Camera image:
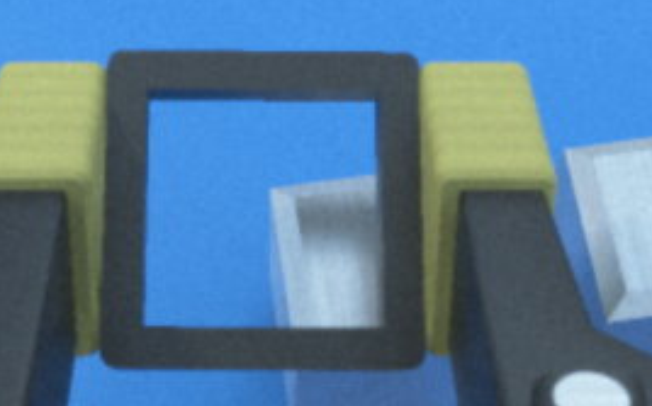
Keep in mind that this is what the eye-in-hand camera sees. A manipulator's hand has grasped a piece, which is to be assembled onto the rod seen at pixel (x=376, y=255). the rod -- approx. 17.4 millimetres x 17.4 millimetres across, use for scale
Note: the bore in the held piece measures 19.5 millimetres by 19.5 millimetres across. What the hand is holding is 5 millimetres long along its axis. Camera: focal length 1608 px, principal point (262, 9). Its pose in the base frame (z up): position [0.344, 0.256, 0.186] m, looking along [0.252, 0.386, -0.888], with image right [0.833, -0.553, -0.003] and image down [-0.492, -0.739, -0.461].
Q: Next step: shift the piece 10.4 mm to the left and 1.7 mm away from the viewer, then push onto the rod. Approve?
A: No. That move goes the wrong way. Swing the piece's tail end 3° to the left and 13° away from the viewer, pivoting on its bottom. Roll it 8° anticlockwise, as seen from its tail end. Move the piece 10.4 mm to the right and 1.7 mm away from the viewer. Then guide it straight on.
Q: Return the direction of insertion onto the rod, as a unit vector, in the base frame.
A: [0.00, 0.00, -1.00]
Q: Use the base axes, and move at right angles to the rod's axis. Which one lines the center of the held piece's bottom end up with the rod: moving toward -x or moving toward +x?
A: +x
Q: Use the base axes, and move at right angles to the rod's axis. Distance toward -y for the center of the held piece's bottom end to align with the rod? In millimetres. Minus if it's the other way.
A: 5.3
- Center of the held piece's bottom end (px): (261, 213)
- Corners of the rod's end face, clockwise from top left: (294, 197), (433, 178), (461, 315), (316, 335)
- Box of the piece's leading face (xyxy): [103, 62, 418, 371]
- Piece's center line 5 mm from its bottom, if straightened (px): (261, 192)
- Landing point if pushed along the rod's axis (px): (262, 261)
